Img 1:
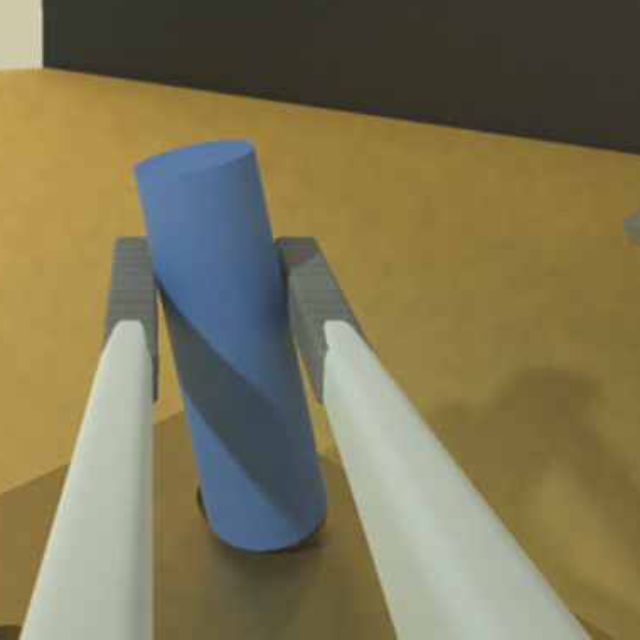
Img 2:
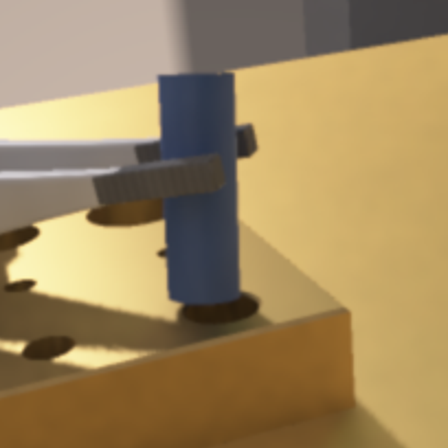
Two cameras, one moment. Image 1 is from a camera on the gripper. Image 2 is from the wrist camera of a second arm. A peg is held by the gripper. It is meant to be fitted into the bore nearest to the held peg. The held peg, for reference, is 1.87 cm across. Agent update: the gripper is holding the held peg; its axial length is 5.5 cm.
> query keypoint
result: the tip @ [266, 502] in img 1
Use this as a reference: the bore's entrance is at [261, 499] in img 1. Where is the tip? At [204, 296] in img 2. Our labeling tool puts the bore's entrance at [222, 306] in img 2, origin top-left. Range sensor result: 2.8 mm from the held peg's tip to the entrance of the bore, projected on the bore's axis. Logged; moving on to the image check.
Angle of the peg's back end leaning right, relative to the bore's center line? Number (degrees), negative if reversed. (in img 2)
5
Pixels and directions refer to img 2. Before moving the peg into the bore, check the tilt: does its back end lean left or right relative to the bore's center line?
Right
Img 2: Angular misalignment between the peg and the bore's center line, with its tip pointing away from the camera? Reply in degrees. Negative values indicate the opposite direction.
-11
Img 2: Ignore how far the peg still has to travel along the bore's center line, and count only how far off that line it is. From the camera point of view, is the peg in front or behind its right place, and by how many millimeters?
Behind, 2 mm
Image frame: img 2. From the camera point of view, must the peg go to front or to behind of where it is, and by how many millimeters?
To front, 2 mm
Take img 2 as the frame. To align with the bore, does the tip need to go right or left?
Right
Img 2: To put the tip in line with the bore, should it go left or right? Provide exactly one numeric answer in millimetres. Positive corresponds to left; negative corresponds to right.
-4
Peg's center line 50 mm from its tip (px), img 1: [199, 186]
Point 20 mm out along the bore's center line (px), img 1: [261, 376]
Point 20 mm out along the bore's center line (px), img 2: [213, 233]
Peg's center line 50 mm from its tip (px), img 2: [196, 93]
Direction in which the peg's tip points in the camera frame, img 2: [0.02, 0.96, 0.29]
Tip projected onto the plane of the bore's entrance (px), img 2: [205, 306]
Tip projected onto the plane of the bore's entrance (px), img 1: [265, 520]
